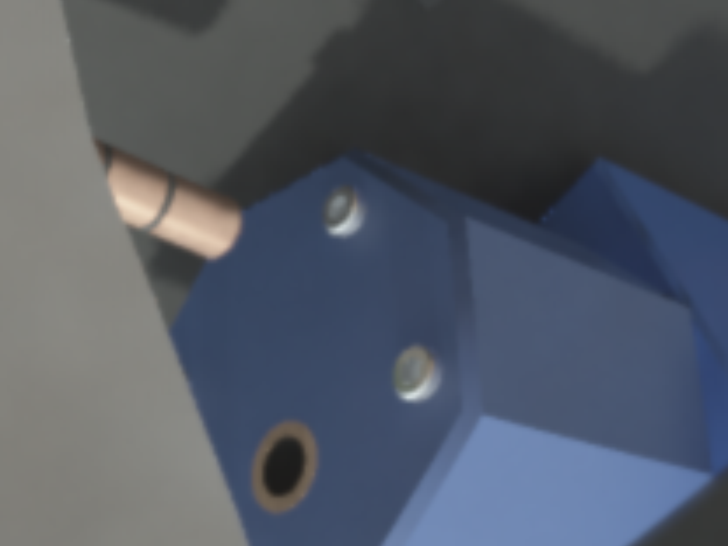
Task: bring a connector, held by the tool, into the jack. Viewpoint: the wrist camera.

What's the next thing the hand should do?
Swing the connector's tail end 3° toward the bottom of the picture and 5° nearer to the camera, pivoting on its leading end. Shift the connector 22 mm toward the bottom of the picture and 1 mm nearer to the camera. Then guide it straight in.
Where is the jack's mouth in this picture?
[283, 466]
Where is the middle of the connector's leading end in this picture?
[228, 231]
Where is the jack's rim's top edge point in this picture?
[294, 436]
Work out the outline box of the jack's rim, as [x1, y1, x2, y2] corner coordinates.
[262, 435, 306, 497]
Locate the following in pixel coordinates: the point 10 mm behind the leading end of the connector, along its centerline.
[148, 197]
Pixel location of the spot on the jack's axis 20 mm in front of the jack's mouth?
[135, 429]
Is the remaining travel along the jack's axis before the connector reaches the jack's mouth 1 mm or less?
No
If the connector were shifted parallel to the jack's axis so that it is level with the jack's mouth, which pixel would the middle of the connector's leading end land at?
[338, 271]
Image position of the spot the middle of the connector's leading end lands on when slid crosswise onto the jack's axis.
[168, 438]
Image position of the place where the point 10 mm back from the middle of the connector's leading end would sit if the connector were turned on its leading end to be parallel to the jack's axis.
[151, 203]
